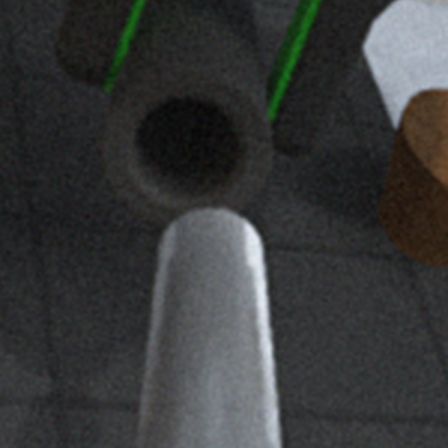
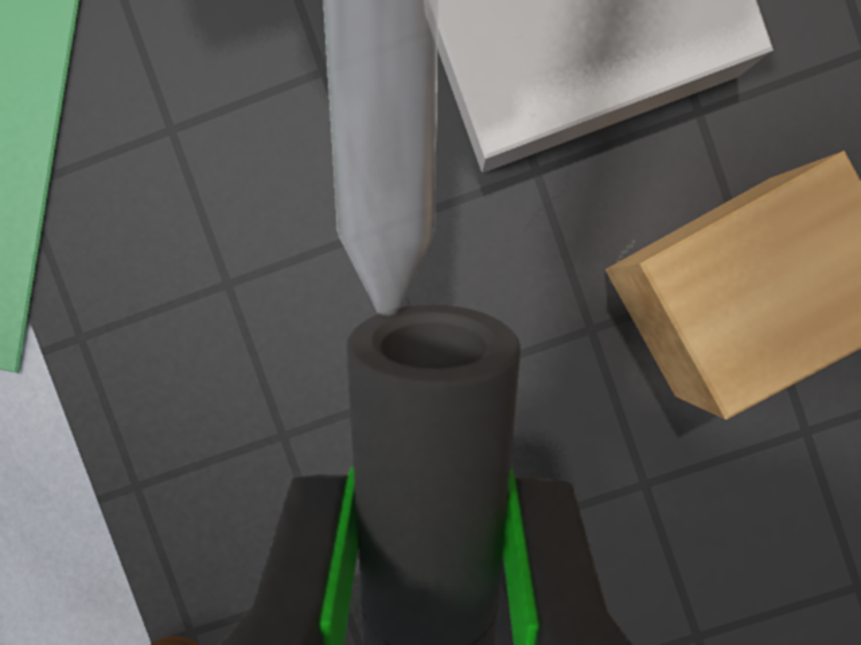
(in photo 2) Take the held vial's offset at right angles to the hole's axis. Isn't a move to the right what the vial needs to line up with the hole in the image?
Yes
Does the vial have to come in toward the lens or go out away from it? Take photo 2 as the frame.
in
